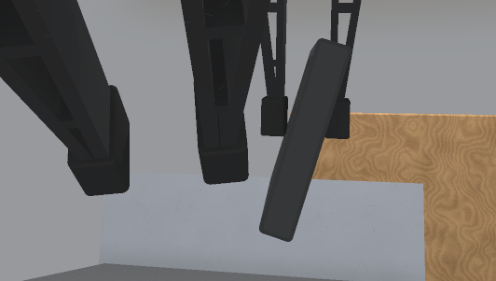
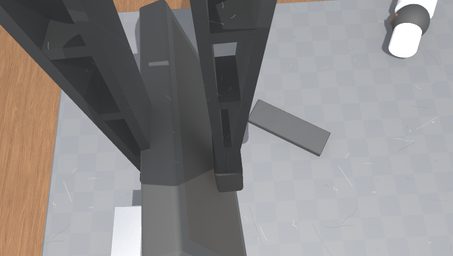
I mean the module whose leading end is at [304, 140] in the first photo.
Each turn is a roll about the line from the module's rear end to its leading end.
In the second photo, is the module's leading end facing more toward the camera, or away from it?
Away
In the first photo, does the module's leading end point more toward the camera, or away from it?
Toward
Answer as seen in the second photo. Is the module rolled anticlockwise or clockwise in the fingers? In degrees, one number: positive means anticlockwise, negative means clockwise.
15.8
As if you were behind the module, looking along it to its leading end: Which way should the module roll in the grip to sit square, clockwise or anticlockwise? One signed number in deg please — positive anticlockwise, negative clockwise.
-15.8
